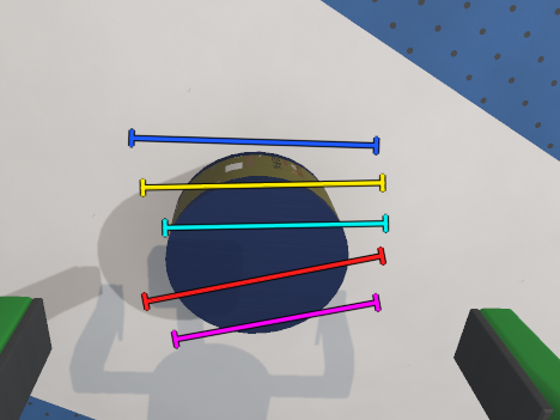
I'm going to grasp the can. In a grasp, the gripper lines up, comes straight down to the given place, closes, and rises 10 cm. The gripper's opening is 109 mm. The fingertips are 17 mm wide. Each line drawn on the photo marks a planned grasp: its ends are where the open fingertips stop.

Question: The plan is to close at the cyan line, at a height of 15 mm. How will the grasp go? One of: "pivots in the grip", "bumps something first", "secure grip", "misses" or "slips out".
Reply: secure grip
